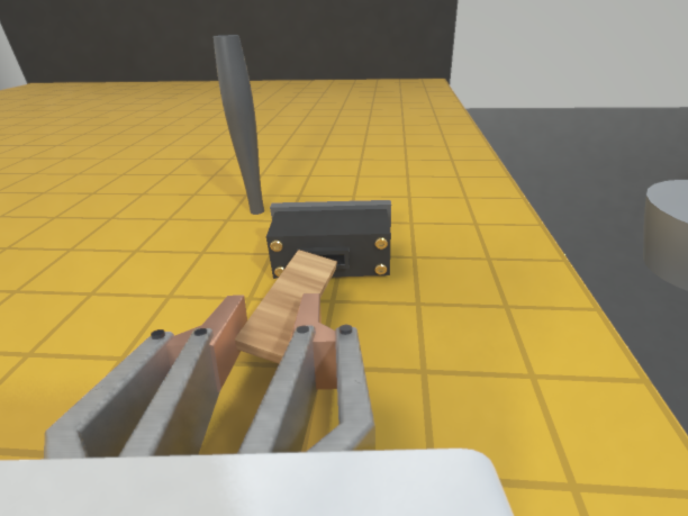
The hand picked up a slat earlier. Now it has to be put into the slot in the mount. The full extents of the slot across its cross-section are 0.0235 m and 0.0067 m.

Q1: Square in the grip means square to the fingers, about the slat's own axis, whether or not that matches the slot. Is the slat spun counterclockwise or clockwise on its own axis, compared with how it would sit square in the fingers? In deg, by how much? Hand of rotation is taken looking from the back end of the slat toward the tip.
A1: 12 degrees clockwise

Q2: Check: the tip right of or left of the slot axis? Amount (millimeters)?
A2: 3.5 mm left

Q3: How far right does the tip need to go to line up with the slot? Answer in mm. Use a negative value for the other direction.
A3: 3.5

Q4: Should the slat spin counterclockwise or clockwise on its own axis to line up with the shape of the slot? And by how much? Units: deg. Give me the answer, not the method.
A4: 12 degrees counterclockwise

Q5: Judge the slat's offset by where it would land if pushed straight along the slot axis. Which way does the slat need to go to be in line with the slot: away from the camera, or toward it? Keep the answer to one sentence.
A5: It needs to go away from the camera.

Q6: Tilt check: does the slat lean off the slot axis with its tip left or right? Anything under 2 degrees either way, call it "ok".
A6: right

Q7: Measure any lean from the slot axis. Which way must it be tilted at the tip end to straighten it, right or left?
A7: left

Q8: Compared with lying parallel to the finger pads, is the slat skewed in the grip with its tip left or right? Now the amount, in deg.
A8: 15 degrees right

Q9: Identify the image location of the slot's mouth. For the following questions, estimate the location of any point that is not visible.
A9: (323, 260)

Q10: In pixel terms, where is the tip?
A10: (317, 259)

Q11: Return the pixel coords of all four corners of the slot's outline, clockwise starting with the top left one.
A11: (302, 255), (343, 254), (344, 264), (303, 265)

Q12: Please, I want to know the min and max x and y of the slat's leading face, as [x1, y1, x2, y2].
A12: [297, 249, 337, 269]

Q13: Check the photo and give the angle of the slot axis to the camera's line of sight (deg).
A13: 33

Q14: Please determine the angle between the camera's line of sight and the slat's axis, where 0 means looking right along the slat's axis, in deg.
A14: 38

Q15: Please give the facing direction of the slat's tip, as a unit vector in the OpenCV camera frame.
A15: [0.24, -0.52, 0.82]

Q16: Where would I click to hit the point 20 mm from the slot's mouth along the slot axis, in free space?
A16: (321, 281)

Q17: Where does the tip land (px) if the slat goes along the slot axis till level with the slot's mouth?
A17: (317, 255)
